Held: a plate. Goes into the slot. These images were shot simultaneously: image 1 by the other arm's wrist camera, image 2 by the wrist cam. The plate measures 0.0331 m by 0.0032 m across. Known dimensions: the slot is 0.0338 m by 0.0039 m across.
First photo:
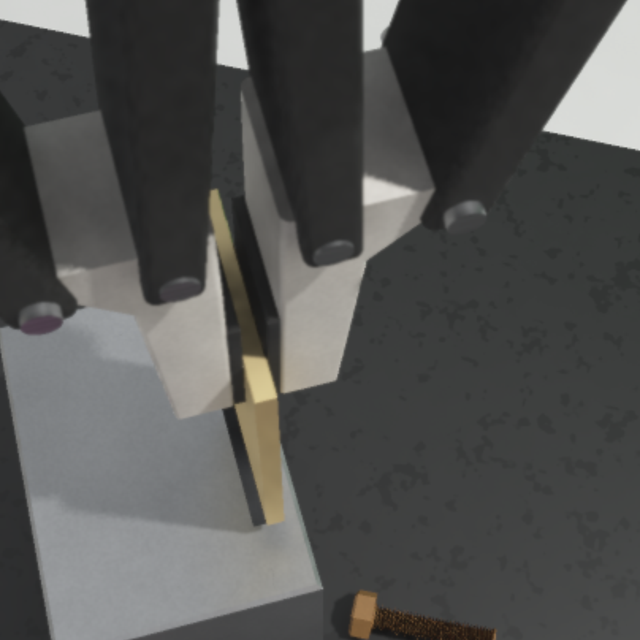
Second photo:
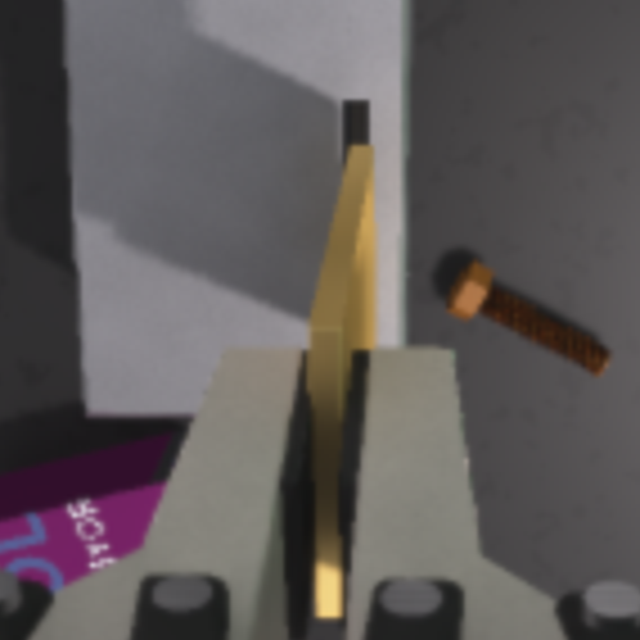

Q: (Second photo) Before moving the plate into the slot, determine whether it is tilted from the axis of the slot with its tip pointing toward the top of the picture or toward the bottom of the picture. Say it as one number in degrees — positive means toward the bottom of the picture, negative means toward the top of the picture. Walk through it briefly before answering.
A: Tip at (364, 258)
50 mm back along its center line: (337, 425)
If it were straight, that would be at (342, 373)
The difference has a component of 53.0 px toward the bottom of the picture
At about 8.95 px/mm, that's 53.0 / 8.95 = 5.9 mm
Its rear end leans asin(5.9 / 50) = 7° that way, so its tip points toward the top of the picture
Final answer: -7
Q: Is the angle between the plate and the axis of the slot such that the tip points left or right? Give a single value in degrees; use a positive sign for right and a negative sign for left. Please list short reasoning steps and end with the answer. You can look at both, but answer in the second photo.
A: Tip at (364, 258)
50 mm back along its center line: (337, 425)
If it were straight, that would be at (342, 373)
The difference has a component of 6.5 px left
At about 9.42 px/mm, that's 6.5 / 9.42 = 0.7 mm
Its rear end leans asin(0.7 / 50) = 1° that way, so its tip points right
Final answer: +1
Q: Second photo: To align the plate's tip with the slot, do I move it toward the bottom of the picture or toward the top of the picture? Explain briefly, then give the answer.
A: Tip at (364, 258), slot at (355, 215)
Gap along the axis ≈ 9.5 mm
Pushed straight in, it lands at (366, 242)
Its miss has a component of 26.7 px toward the bottom of the picture
Scale that way ≈ 6.7 px/mm
Offset = 26.7 / 6.7 = 4.0 mm
Final answer: Up
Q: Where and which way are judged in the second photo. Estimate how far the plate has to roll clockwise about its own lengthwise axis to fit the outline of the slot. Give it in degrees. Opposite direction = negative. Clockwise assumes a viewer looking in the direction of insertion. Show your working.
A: Across its tip, its midline runs from (352, 258) to (375, 258)
Matched to the slot, that would run from (352, 258) to (375, 258)
So it's rolled about 0°
Final answer: 0
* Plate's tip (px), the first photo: (253, 440)
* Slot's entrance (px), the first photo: (242, 446)
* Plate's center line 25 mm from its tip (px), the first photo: (247, 390)
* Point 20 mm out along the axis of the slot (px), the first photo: (235, 397)
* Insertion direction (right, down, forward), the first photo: [0.03, 0.46, 0.89]
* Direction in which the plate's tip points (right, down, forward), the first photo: [0.01, 0.35, 0.93]
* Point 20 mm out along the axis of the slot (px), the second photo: (347, 248)
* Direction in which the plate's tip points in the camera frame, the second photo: [0.04, -0.45, 0.89]
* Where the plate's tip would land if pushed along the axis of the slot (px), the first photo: (255, 461)
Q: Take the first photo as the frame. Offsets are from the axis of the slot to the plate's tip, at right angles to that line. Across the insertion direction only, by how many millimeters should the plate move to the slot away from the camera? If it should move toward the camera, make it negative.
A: +3.7 mm
